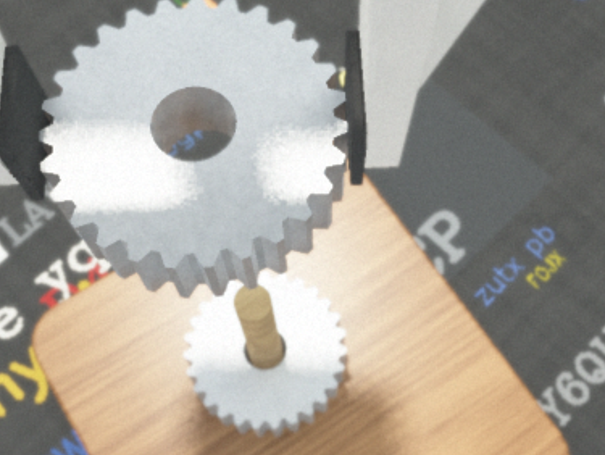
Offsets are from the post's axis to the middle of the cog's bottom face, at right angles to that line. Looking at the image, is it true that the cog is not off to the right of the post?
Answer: Yes
